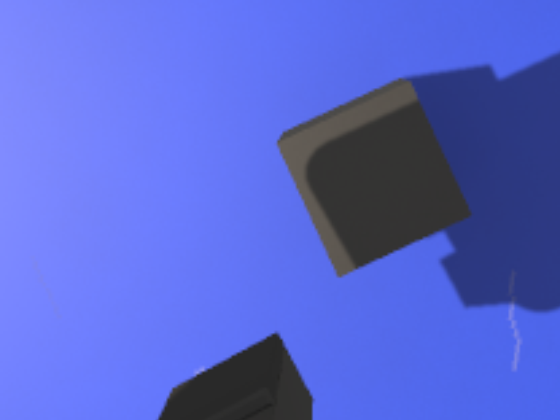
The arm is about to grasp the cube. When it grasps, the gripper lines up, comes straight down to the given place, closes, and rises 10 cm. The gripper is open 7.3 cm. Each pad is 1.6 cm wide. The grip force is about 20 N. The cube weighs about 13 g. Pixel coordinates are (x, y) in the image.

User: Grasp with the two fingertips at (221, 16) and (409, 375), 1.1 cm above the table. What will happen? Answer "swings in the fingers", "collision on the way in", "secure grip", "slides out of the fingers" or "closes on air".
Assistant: secure grip
